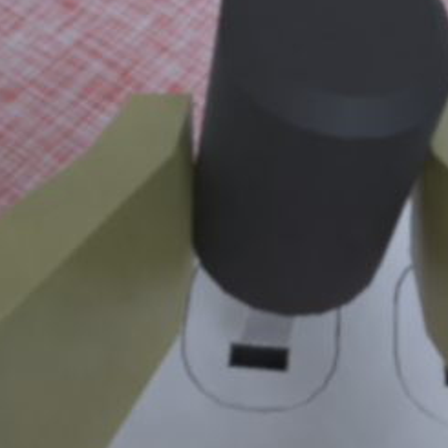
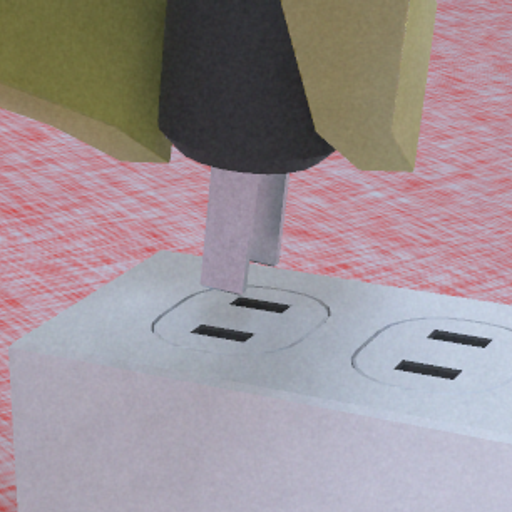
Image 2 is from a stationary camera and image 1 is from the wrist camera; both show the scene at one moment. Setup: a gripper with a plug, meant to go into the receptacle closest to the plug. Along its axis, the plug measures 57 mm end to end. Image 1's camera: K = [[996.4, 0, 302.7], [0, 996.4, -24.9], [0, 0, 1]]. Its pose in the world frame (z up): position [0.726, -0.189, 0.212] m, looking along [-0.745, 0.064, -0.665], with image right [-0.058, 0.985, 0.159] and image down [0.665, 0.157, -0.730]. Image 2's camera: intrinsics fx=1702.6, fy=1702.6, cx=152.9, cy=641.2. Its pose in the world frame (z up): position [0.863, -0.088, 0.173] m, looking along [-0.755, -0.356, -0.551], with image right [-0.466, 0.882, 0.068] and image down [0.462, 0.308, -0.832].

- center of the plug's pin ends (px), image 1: [264, 297]
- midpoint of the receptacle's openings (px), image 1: [262, 315]
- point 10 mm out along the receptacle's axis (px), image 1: [266, 278]
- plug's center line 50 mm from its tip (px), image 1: [330, 57]
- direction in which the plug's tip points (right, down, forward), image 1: [-0.17, 0.73, 0.66]
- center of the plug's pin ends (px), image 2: [240, 275]
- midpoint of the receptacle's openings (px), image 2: [241, 318]
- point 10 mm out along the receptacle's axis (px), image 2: [242, 251]
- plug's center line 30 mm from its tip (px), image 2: [263, 59]
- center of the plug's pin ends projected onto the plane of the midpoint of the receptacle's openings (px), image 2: [239, 320]
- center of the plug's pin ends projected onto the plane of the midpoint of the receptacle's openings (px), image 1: [262, 321]

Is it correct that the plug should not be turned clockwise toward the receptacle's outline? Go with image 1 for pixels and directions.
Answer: No

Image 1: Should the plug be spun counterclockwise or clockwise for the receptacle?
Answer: Clockwise

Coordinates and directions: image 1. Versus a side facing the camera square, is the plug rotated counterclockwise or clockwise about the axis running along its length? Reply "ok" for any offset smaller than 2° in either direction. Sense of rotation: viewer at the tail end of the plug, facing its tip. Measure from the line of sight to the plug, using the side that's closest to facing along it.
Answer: counterclockwise

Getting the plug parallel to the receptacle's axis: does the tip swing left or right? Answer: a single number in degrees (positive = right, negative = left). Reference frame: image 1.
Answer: 5.5

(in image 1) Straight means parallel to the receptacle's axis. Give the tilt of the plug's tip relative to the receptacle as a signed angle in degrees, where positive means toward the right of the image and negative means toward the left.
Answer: -5.5°

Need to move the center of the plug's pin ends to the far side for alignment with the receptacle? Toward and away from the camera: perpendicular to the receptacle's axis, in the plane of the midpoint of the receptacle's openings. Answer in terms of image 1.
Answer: yes

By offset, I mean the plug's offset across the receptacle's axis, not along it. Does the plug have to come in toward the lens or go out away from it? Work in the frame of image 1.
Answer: out
